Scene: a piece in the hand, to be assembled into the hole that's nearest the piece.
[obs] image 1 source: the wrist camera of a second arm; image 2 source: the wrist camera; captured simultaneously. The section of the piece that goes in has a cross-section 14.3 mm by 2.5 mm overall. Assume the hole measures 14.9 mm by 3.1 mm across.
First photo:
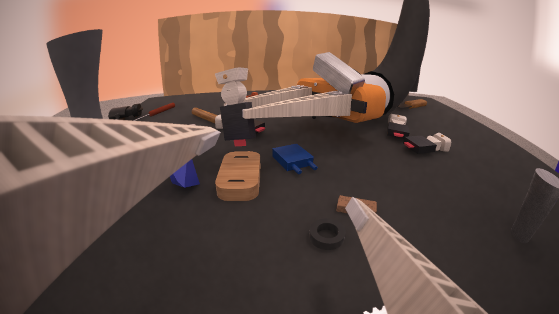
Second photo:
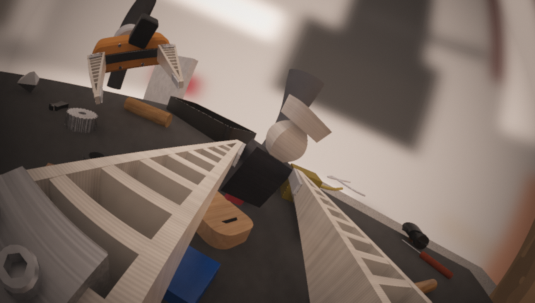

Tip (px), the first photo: (241, 145)
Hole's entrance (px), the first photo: (241, 156)
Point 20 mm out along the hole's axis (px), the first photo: (240, 138)
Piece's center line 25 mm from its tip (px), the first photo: (237, 120)
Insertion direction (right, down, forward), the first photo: [-0.02, 0.88, 0.47]
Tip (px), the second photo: (233, 201)
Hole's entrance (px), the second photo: (230, 220)
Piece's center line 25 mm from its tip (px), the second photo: (257, 174)
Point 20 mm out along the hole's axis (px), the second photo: (241, 195)
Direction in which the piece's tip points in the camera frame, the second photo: [-0.64, 0.74, 0.20]
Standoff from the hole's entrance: 13.4 mm
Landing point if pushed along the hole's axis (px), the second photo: (226, 217)
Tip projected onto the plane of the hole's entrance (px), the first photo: (241, 158)
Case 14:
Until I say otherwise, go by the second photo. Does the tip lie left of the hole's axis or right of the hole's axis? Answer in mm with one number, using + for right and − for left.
-3.1
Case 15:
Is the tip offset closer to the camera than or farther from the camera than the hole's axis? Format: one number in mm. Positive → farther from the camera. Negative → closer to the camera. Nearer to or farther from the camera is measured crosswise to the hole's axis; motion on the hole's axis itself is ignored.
1.0
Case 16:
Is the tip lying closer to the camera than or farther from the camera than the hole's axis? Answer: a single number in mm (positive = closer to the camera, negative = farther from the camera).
-1.0
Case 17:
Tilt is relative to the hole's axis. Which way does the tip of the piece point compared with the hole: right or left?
Left
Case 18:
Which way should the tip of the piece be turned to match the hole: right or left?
Right
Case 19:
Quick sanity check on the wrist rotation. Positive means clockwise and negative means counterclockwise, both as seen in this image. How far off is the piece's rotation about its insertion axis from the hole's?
30°
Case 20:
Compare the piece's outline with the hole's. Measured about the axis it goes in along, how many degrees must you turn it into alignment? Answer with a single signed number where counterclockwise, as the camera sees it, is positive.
+30 degrees
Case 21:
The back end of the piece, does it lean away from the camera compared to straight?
No
